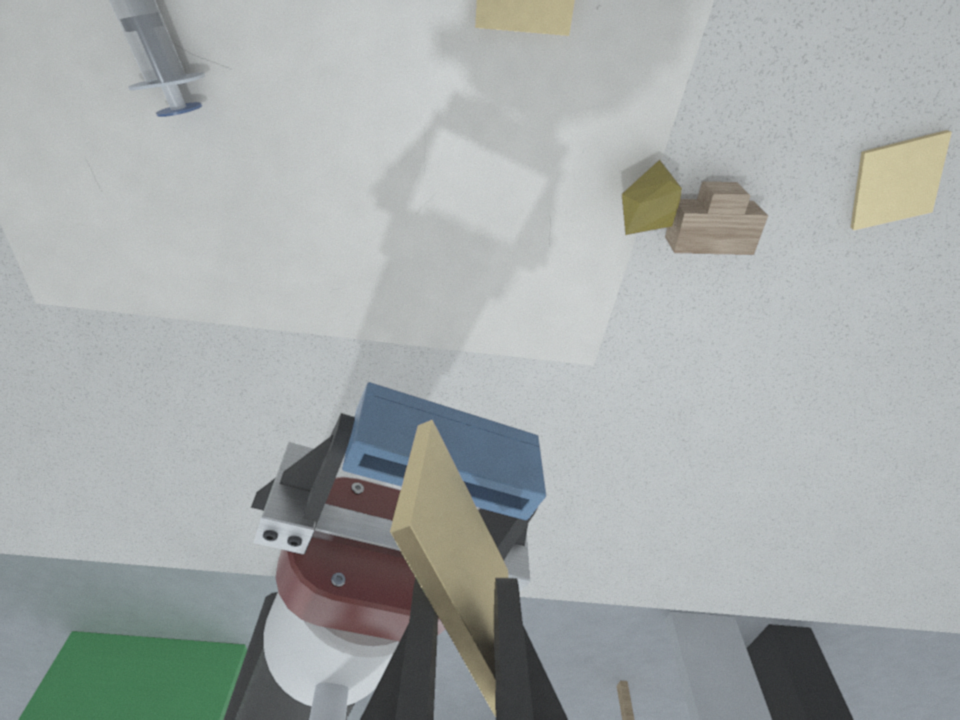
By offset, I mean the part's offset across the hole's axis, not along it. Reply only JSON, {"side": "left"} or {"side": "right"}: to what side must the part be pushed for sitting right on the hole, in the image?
{"side": "left"}
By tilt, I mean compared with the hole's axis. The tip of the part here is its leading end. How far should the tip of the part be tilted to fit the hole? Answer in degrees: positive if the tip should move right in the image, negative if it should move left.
-2°
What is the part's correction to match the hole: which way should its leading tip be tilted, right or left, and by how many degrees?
Left, 2 degrees
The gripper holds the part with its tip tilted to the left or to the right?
The tip is tilted to the right.
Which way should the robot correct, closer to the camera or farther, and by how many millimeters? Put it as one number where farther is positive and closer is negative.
+6.9 mm
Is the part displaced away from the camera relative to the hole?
No
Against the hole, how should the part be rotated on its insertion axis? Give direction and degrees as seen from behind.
Anticlockwise 42°
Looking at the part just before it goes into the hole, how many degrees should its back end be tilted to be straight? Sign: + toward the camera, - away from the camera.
-21°
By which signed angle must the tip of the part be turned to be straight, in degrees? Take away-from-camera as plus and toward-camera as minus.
-21°
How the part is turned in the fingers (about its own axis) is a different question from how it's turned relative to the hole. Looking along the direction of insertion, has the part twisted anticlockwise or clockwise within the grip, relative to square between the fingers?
anticlockwise
